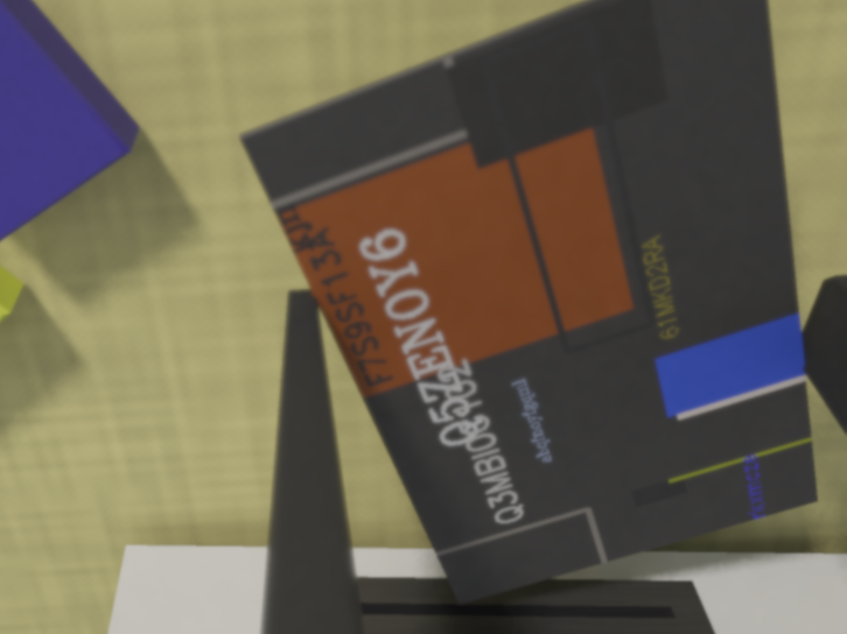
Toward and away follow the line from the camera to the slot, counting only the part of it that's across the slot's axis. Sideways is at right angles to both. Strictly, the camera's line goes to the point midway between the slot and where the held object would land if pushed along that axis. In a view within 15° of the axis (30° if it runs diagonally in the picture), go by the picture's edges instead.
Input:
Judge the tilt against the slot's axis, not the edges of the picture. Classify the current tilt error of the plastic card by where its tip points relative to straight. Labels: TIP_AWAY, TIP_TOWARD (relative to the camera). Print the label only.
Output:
TIP_AWAY
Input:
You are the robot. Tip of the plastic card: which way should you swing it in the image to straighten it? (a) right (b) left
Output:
b
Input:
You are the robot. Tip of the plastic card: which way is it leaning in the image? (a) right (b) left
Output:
a
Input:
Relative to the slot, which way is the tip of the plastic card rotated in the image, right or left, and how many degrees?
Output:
Right, 19 degrees
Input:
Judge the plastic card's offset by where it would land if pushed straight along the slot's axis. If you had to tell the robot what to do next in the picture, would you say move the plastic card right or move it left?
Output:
I'd say move it left.
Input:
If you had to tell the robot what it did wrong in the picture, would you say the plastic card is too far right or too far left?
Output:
I'd say it's too far right.
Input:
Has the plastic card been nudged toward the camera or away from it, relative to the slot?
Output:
Away from it
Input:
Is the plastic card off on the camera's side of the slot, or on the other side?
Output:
the other side
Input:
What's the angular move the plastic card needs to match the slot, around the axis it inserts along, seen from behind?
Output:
4 degrees clockwise
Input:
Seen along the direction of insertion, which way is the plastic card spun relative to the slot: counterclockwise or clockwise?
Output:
It's spun counterclockwise.
